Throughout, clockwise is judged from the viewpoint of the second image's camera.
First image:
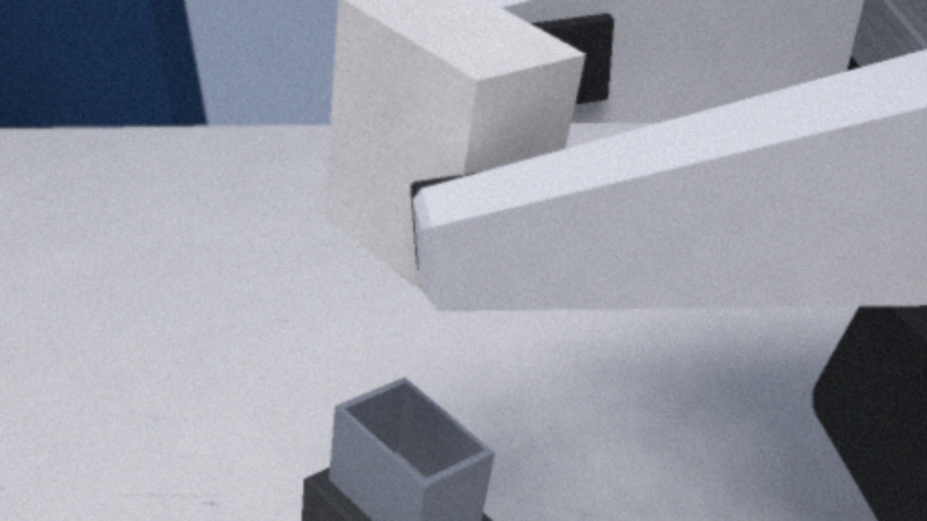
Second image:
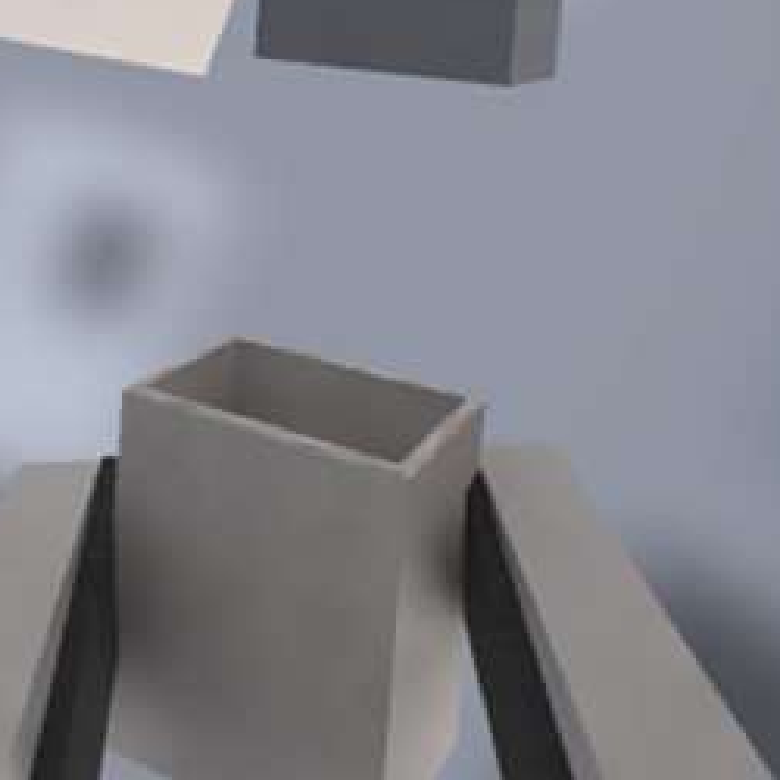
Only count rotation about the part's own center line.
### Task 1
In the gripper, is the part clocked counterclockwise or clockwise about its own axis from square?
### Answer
clockwise
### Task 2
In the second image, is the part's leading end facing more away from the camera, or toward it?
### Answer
toward
